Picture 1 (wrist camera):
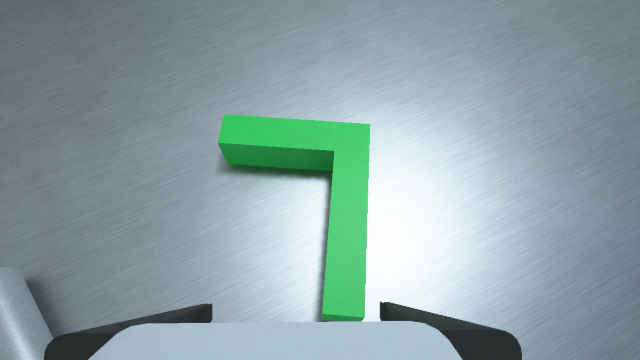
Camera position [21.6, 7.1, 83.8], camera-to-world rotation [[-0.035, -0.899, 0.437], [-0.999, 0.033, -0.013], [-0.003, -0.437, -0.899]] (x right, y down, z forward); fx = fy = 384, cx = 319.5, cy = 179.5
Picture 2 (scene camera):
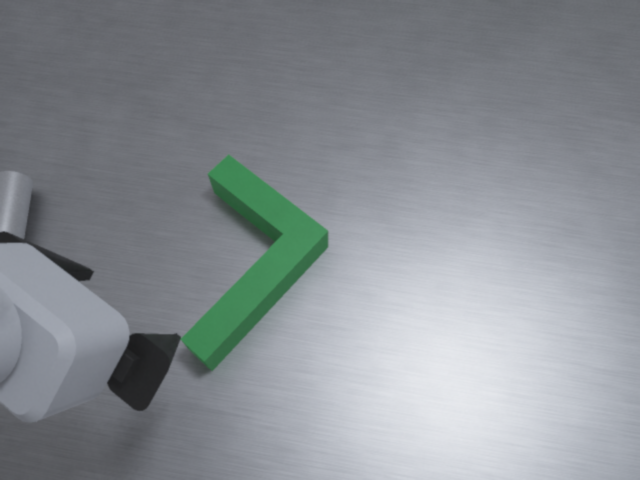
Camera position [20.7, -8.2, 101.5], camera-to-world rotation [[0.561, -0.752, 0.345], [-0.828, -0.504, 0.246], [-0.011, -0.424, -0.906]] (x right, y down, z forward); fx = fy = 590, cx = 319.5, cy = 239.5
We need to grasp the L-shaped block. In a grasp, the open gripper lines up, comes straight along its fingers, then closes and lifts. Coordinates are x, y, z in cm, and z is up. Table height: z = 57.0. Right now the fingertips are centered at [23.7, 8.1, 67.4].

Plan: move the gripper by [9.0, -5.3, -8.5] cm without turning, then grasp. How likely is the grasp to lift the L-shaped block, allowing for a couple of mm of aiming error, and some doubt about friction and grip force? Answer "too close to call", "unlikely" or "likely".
too close to call

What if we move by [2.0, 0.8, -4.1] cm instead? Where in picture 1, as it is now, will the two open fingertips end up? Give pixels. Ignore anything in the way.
[220, 282] and [349, 281]

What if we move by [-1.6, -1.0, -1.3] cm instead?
[242, 354] and [404, 352]

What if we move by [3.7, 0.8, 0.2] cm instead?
[201, 224] and [354, 222]
